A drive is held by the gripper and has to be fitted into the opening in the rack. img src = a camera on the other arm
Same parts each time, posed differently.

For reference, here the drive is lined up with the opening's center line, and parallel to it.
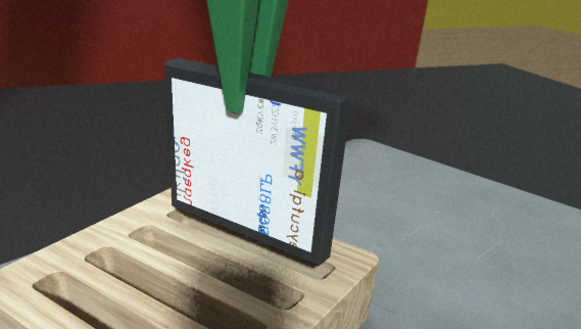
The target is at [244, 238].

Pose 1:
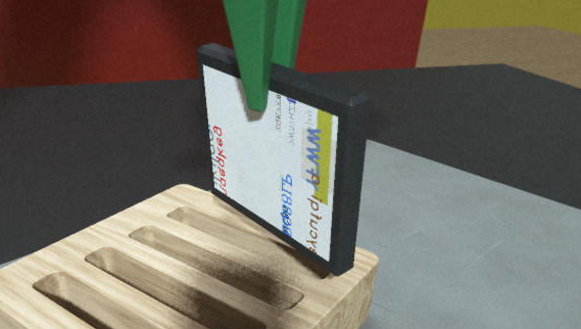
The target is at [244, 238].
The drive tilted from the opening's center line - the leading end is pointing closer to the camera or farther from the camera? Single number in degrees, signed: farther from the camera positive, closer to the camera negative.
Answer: +5
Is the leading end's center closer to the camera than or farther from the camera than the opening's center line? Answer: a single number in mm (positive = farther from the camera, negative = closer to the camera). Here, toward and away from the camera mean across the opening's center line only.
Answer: -6.4
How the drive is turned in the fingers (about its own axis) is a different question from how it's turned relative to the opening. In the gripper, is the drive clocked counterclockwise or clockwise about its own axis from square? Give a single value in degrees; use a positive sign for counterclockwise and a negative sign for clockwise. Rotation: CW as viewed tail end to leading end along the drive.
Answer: -19
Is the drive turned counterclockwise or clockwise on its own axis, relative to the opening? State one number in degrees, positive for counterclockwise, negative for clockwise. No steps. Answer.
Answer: -15
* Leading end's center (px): [274, 228]

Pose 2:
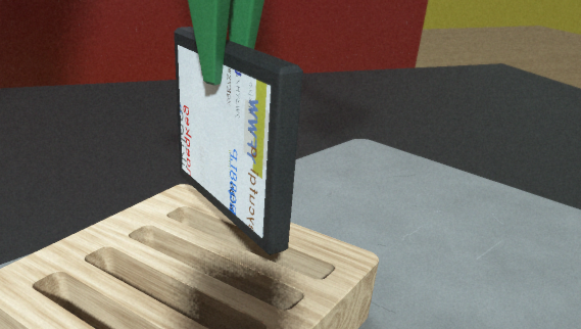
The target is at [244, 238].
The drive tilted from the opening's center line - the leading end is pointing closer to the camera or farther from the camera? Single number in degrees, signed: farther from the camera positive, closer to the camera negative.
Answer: 0
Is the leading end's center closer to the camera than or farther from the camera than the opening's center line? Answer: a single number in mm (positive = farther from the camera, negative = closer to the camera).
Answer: -0.5
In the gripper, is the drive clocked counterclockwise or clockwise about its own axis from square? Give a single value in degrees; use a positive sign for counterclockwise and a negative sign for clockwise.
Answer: -23
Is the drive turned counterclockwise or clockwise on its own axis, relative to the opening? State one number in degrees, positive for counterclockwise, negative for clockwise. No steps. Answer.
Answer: -23
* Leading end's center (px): [227, 210]

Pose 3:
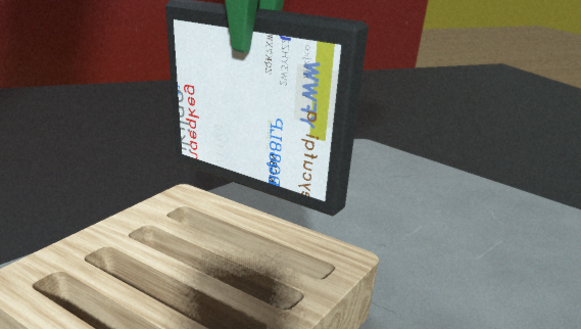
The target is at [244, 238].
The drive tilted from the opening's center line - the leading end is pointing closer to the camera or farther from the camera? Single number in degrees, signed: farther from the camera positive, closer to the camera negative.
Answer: +2
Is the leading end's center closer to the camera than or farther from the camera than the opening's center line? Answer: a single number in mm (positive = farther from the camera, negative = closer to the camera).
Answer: +0.6
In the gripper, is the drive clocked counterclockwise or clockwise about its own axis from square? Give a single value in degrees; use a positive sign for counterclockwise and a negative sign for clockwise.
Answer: 0
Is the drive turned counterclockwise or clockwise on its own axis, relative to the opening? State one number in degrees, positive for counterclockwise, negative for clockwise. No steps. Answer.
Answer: 0
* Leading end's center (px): [253, 185]

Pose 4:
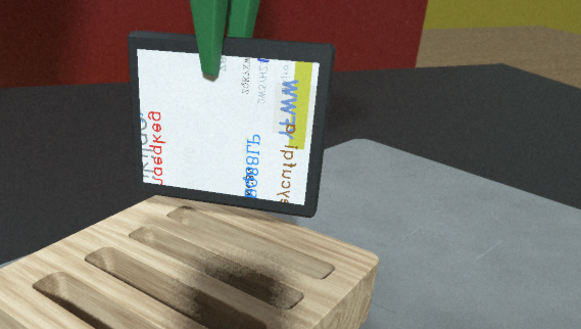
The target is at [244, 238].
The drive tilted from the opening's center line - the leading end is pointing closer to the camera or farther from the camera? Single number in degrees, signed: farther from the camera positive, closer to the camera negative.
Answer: -4
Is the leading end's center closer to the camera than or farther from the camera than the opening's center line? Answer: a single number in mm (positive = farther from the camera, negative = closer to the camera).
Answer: +4.8
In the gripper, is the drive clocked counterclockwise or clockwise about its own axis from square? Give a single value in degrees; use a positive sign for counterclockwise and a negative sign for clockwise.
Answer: +21
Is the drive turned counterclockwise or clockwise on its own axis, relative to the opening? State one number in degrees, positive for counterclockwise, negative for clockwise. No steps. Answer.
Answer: +21
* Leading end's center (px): [223, 202]

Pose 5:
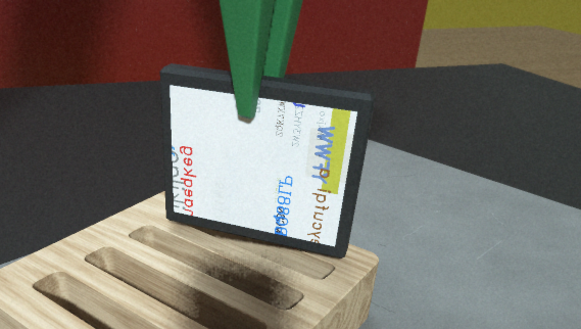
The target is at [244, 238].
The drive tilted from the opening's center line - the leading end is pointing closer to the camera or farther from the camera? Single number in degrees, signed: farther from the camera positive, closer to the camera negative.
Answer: +1
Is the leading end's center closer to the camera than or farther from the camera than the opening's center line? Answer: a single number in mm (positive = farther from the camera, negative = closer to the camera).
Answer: -2.3
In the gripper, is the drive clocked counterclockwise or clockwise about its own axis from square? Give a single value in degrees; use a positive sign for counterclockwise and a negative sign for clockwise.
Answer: +15
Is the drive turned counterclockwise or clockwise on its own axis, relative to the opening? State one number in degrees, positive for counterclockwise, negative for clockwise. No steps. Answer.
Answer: +18
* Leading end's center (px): [253, 235]

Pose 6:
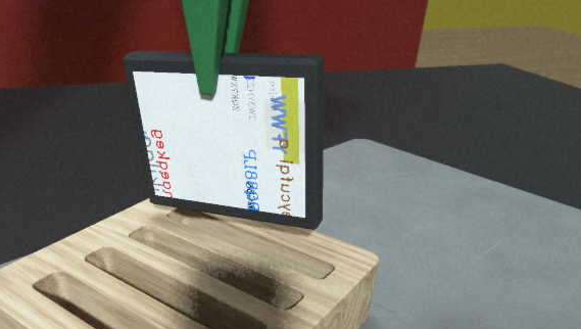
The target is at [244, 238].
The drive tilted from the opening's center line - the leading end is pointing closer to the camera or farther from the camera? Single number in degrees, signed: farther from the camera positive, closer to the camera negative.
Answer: +1
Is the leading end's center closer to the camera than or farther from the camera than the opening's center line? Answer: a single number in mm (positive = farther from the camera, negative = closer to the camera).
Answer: +4.0
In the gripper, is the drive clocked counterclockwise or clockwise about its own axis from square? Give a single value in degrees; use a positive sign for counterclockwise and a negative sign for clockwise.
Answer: 0
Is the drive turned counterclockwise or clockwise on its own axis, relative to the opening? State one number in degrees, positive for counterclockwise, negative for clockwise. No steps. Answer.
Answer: +13
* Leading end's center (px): [231, 213]

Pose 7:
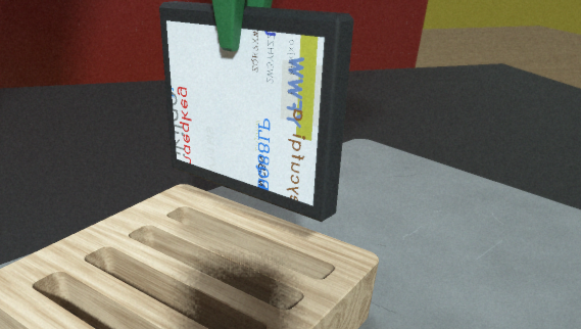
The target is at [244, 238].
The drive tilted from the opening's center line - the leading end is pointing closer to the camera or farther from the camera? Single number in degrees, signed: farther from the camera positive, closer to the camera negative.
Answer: -2
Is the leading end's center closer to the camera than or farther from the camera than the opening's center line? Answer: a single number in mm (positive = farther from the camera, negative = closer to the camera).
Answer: -6.0
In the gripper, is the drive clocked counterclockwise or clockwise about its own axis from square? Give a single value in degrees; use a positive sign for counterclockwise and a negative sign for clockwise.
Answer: -5
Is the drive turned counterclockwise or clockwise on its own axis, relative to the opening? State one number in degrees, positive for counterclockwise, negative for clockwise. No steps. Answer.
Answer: -5
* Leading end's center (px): [245, 190]
